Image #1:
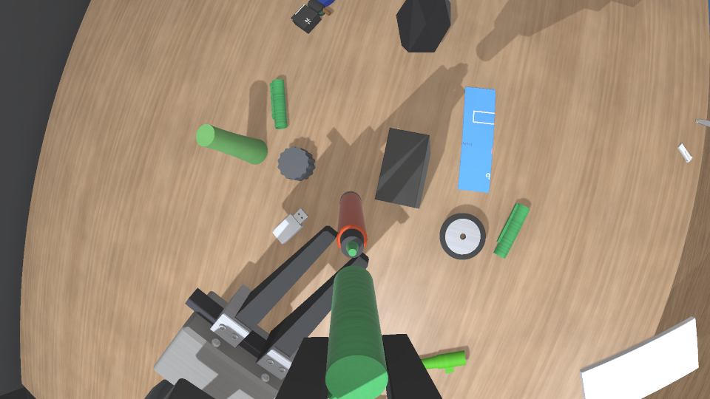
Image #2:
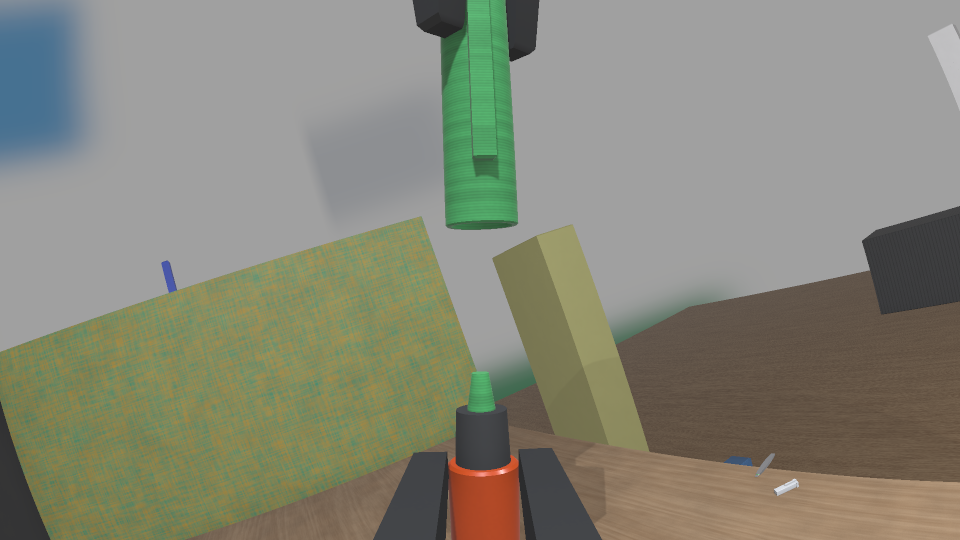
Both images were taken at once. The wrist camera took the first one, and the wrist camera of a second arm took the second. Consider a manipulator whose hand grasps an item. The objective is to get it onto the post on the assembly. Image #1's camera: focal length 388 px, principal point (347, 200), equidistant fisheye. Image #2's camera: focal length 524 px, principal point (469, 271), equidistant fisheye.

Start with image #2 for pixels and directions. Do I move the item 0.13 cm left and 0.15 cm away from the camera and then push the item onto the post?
Yes. It's already straight, so go ahead.
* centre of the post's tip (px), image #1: (352, 252)
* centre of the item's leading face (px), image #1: (353, 283)
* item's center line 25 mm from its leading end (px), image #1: (354, 317)
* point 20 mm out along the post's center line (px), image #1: (353, 270)
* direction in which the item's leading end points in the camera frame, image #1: [0.00, -0.19, 0.98]
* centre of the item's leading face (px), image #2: (481, 226)
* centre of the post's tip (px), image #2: (480, 372)
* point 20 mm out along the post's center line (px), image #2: (476, 269)
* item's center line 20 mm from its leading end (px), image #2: (477, 124)
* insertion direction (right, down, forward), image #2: [0.04, 1.00, -0.02]
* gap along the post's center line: 2.81 cm
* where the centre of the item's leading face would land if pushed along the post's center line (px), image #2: (487, 373)
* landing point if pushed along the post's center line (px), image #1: (352, 257)
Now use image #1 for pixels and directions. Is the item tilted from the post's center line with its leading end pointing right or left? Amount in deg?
0°
